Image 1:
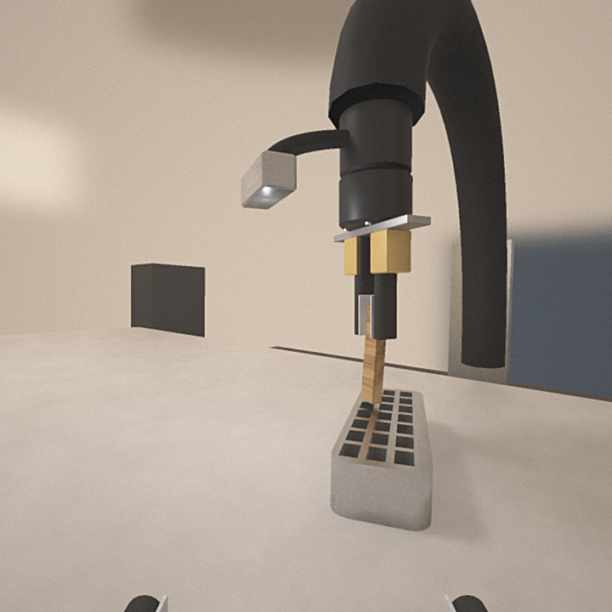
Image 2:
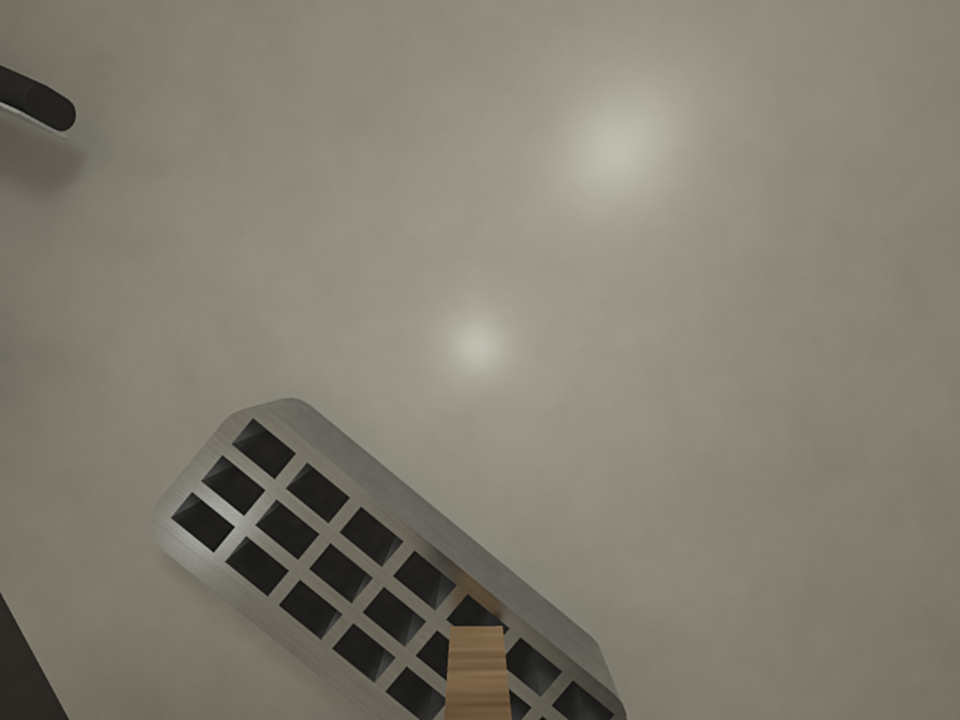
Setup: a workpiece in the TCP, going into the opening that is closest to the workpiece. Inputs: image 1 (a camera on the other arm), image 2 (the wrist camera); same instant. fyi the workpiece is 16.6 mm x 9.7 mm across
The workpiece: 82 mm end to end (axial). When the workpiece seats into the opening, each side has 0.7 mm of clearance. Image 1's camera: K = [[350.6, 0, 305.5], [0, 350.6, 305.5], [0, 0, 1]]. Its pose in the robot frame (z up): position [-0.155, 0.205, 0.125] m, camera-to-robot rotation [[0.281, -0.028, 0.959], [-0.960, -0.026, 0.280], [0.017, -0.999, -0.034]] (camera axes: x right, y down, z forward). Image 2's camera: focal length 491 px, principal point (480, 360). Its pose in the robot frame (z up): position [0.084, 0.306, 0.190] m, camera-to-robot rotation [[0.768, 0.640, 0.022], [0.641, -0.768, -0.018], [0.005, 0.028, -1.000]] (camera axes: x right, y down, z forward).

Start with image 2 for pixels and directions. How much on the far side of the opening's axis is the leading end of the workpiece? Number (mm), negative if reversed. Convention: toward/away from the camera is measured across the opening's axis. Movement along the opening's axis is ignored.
3.2
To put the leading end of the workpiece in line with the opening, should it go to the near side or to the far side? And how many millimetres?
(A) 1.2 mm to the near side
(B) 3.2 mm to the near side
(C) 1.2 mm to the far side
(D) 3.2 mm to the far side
B
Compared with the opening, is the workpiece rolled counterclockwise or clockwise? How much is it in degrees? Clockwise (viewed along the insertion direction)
40° counterclockwise
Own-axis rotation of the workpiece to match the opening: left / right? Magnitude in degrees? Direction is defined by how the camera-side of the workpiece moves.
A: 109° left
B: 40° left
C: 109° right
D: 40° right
D
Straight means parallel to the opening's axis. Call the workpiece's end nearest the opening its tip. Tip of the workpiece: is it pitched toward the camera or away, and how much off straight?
Toward, 4°
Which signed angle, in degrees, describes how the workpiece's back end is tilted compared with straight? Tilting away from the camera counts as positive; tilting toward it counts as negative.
+4°
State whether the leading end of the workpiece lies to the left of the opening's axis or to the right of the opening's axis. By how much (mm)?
0.5 mm left
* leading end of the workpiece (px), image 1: (370, 401)
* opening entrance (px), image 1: (367, 405)
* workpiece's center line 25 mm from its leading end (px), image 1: (373, 372)
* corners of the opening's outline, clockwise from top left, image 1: (362, 401), (374, 402), (372, 409), (359, 407)
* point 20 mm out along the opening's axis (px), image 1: (367, 381)
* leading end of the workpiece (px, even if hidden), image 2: (476, 639)
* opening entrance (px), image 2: (477, 624)
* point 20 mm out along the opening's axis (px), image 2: (477, 663)
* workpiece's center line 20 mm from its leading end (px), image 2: (477, 686)
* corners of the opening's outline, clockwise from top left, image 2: (467, 593), (509, 628), (488, 654), (445, 619)
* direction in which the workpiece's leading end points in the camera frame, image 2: [-0.02, -0.10, 1.00]
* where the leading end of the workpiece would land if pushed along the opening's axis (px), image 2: (476, 633)
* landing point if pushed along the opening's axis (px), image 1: (370, 404)
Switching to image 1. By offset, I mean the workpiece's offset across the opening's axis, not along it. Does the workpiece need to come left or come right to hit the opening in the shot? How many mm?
Left, 2.9 mm
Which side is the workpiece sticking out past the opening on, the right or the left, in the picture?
right
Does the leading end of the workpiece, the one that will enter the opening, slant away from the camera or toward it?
toward
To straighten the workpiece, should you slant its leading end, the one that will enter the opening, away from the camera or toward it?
away
